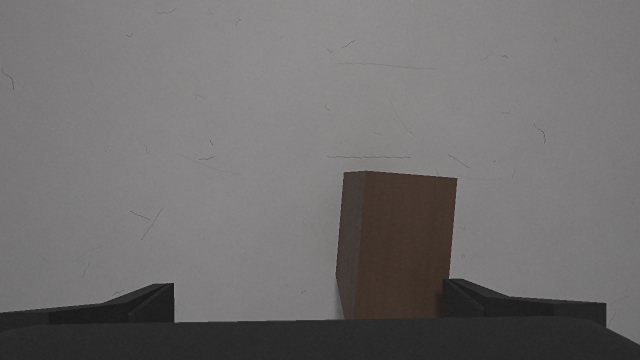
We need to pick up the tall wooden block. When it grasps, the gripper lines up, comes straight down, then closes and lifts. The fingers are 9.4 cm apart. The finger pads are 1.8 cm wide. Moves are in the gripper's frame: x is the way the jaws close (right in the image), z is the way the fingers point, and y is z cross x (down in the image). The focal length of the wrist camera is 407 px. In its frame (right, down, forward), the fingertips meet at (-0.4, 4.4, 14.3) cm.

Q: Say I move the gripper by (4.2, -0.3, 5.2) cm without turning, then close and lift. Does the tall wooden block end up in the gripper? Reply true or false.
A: true

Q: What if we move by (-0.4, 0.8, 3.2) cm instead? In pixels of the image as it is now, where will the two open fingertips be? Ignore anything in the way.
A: (191, 301) and (410, 297)

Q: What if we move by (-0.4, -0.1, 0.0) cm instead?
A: (163, 304) and (431, 300)

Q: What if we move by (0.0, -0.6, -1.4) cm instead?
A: (158, 303) and (456, 298)

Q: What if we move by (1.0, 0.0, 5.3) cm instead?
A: (234, 271) and (429, 268)
